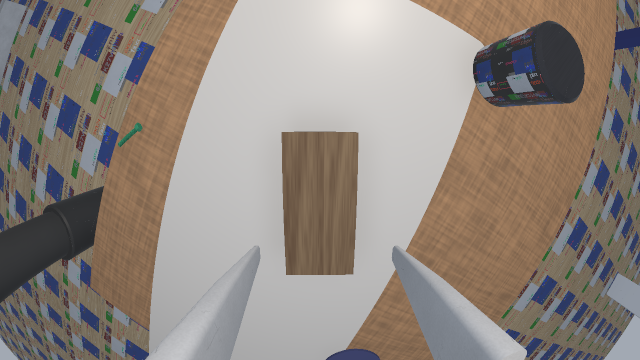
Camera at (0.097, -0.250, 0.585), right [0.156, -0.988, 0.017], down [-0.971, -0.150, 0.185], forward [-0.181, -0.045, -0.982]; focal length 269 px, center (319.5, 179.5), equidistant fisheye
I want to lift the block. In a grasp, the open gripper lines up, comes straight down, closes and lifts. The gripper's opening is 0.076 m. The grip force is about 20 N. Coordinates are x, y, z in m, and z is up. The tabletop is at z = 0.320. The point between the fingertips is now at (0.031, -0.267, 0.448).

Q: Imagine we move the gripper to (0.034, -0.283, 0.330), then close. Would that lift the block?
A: No

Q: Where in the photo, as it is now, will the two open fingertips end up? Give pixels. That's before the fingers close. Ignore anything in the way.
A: (300, 199) and (376, 199)
